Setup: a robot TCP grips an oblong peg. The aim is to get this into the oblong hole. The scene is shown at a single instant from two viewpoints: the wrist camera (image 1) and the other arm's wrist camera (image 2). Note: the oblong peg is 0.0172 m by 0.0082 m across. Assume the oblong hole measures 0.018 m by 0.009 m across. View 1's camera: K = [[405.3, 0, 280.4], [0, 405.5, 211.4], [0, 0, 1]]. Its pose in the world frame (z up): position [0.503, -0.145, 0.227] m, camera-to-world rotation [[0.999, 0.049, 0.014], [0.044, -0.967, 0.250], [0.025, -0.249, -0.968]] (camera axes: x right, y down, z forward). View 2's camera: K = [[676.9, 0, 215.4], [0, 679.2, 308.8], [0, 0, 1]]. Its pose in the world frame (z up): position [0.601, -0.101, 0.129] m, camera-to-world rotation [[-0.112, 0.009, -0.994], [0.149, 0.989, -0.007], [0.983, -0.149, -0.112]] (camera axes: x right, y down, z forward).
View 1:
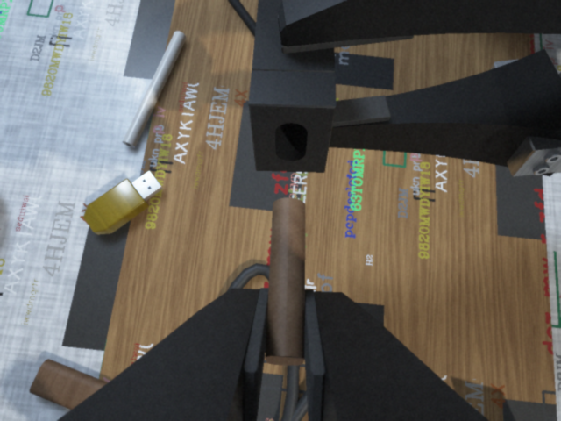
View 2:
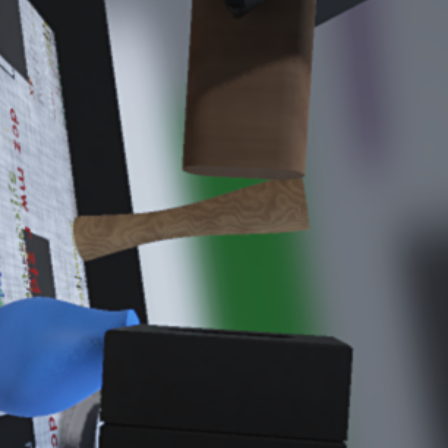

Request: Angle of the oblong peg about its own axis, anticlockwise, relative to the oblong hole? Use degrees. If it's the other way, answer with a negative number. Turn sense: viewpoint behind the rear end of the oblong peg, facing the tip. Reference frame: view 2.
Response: 0

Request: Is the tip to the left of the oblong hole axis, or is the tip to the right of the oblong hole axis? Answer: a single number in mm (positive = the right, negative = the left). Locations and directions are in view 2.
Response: +0.2

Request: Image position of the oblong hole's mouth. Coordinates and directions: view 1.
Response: [291, 143]

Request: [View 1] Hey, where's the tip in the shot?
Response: [288, 213]

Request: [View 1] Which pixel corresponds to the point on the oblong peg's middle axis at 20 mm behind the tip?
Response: [286, 289]

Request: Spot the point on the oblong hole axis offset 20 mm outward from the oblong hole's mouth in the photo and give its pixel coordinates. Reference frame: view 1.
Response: [289, 205]

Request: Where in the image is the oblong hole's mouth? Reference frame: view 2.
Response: [231, 333]

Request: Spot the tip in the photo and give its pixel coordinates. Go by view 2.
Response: [243, 172]

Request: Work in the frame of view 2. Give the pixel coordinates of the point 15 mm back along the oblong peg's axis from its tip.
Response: [249, 64]

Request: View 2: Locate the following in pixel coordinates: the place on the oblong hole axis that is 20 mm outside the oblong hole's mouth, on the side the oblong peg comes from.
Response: [240, 190]

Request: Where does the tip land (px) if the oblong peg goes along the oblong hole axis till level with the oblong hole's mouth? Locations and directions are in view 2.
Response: [233, 333]

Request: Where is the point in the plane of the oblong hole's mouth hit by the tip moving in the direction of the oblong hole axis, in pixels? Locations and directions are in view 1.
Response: [291, 142]
